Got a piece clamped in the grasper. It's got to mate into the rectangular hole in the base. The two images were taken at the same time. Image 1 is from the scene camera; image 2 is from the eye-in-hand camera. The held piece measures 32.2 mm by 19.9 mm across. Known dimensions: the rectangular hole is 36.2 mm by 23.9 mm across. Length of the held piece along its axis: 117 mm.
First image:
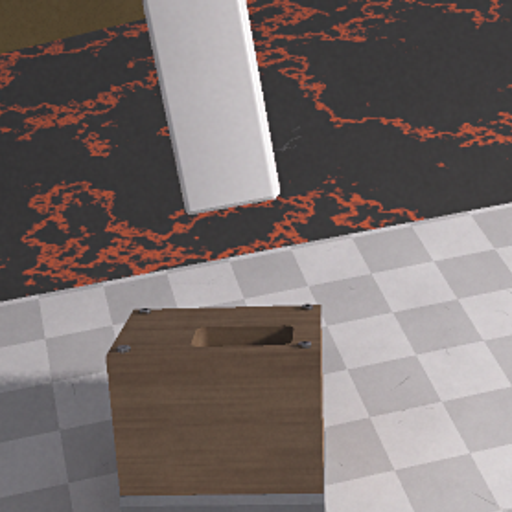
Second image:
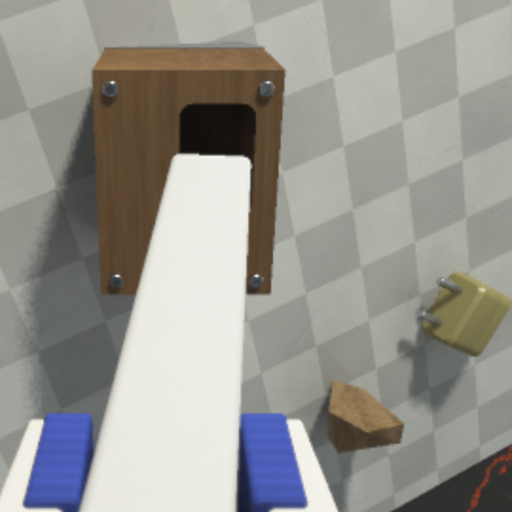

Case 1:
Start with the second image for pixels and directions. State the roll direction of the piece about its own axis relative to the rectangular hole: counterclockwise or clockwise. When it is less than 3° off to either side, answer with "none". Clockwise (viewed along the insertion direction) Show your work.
Across its tip, its midline runs from (176, 209) to (243, 212)
Matched to the rectangular hole, that would run from (176, 209) to (243, 212)
So it's rolled about 0°
=> none
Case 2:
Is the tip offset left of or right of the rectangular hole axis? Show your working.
Tip at (209, 211), rectangular hole at (216, 161)
Gap along the axis ≈ 46.4 mm
Pushed straight in, it lands at (202, 165)
Its miss has a component of 14.9 px left
Scale that way ≈ 3.16 px/mm
Offset = 14.9 / 3.16 = 4.7 mm
=> left
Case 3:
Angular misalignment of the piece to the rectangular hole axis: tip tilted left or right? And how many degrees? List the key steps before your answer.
Tip at (209, 211)
50 mm back along its center line: (194, 321)
If it were straight, that would be at (223, 290)
The difference has a component of 35.2 px left
At about 4.91 px/mm, that's 35.2 / 4.91 = 7.2 mm
Its tail end leans asin(7.2 / 50) = 8° that way, so its tip points right
=> right, 8°
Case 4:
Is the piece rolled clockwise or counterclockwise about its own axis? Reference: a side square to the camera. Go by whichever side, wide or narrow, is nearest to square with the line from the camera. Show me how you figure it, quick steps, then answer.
Across its tip, its midline runs from (176, 209) to (243, 212)
Square to the camera, that would run from (176, 206) to (243, 215)
So it's rolled about 6° counterclockwise
=> counterclockwise
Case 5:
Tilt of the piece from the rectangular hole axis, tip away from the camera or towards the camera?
towards
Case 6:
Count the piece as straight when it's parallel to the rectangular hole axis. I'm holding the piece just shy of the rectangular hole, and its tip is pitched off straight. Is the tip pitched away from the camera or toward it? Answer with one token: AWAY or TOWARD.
TOWARD
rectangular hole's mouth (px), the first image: (243, 335)
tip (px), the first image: (234, 205)
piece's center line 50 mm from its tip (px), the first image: (205, 56)
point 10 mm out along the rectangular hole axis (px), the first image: (241, 309)
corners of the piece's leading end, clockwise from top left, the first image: (189, 215), (196, 211), (277, 195), (274, 199)
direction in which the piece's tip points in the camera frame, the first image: [0.19, 0.94, 0.27]
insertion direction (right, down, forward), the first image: [0.04, 0.92, 0.39]
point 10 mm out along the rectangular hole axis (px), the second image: (218, 170)
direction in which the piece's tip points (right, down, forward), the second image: [0.11, -0.55, 0.83]
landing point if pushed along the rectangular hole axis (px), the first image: (241, 332)
